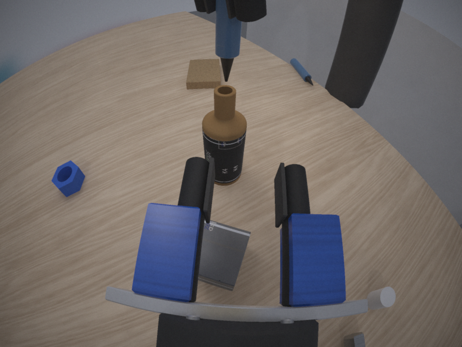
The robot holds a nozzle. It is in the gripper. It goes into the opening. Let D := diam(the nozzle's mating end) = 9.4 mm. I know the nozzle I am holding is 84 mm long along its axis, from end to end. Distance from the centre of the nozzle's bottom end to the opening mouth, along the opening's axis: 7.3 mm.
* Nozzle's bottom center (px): (226, 81)
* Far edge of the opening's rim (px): (225, 86)
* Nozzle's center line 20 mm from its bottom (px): (227, 54)
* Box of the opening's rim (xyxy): [217, 86, 232, 94]
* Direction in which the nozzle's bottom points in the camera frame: [-0.05, 0.56, 0.83]
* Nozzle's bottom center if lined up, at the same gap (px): (225, 81)
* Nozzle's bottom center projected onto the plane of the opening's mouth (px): (226, 90)
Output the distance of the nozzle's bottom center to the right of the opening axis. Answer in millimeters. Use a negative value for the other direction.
0.7
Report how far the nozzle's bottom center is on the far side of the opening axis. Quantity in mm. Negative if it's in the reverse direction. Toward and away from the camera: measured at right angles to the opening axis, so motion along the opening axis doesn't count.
0.2
